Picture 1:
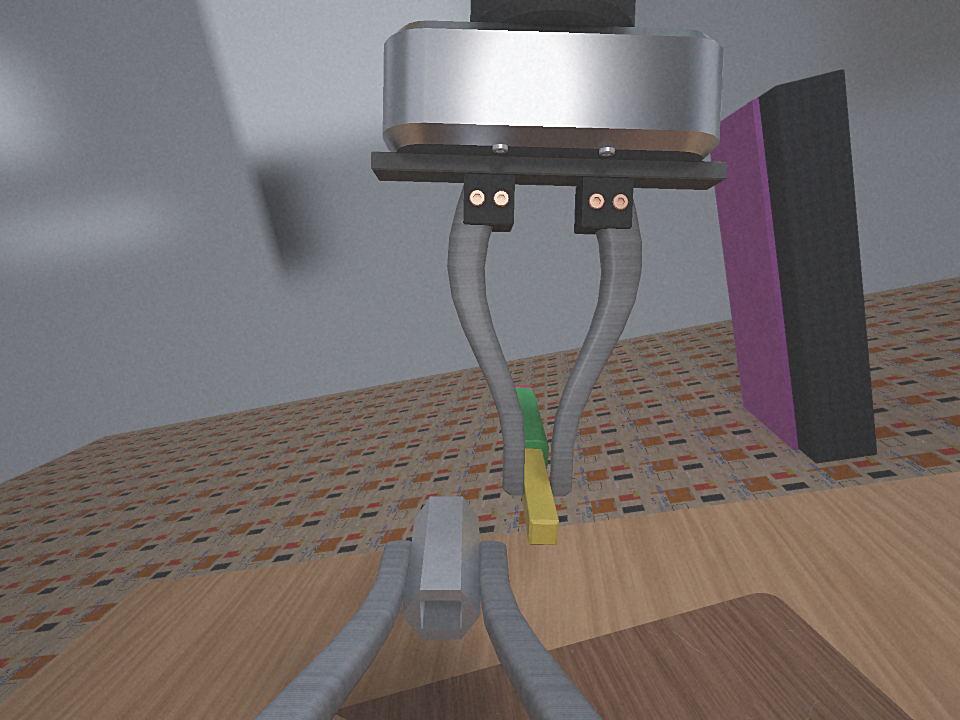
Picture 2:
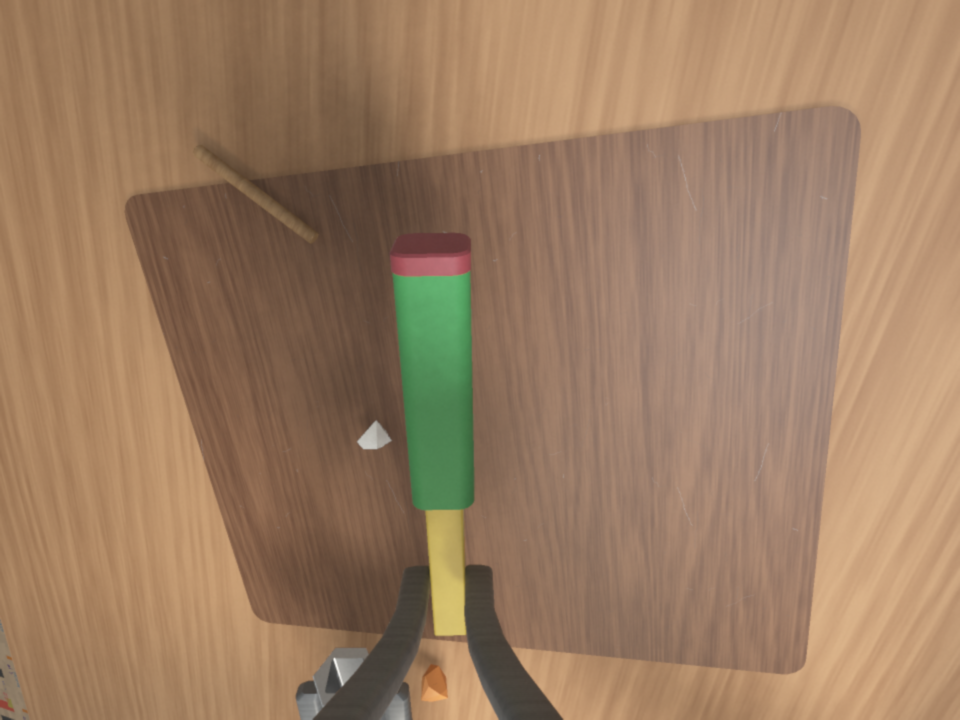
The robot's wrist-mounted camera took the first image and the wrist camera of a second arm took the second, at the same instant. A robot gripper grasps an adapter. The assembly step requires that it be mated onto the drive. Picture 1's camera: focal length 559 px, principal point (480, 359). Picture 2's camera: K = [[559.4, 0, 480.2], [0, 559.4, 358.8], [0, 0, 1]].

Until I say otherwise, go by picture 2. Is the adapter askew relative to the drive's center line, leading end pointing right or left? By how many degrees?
left, 2 degrees

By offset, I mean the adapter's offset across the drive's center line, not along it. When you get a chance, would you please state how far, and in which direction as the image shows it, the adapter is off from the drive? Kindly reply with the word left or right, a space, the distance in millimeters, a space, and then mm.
left 32.3 mm

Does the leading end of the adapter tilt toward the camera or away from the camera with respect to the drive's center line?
toward

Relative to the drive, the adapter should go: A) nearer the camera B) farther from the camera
B

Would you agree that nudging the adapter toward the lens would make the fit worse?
Yes

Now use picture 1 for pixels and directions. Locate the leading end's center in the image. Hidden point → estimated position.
(446, 518)

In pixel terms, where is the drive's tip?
(543, 534)

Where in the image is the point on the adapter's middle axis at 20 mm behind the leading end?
(443, 568)

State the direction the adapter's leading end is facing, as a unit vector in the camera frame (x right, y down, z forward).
[-0.01, -0.41, 0.91]

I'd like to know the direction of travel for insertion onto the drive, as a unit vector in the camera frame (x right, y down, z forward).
[-0.01, -0.30, 0.95]

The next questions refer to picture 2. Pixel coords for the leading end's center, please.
(345, 675)

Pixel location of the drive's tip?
(451, 623)

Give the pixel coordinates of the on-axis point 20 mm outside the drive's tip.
(453, 664)

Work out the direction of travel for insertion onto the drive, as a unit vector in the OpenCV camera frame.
[-0.01, -0.88, -0.47]

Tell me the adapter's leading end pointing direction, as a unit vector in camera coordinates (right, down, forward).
[-0.02, -0.82, -0.57]

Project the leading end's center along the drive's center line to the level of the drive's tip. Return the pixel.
(341, 658)

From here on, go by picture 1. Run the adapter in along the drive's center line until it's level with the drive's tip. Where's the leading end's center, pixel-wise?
(448, 503)

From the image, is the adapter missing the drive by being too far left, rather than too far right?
Yes

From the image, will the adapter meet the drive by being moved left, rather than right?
No

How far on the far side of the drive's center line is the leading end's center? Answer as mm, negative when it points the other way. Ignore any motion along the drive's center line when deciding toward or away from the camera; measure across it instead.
-13.1

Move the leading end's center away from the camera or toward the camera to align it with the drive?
away
